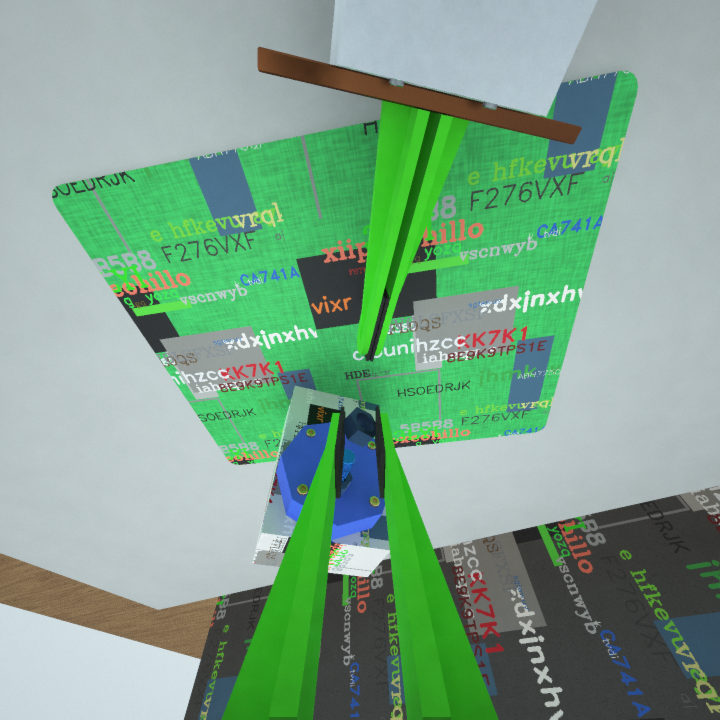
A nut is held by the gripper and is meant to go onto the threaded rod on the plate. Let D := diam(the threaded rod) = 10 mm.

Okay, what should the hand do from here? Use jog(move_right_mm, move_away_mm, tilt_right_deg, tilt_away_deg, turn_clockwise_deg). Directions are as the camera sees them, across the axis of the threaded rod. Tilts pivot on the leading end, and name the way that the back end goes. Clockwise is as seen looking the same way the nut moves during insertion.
jog(1.9, 0.8, -17, -10, 0)
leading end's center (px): (354, 431)
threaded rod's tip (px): (347, 456)
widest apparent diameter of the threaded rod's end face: 18 px
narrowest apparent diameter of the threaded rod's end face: 14 px
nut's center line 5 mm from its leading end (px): (360, 425)
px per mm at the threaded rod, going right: 1.8
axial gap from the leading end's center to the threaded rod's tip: 20.4 mm
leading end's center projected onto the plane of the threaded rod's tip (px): (343, 455)
